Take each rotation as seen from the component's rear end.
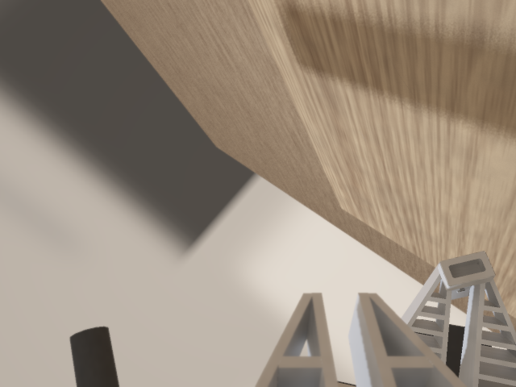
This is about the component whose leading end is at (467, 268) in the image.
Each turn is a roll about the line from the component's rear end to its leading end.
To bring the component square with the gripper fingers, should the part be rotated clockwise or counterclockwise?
counterclockwise

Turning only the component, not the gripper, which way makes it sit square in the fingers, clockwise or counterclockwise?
counterclockwise
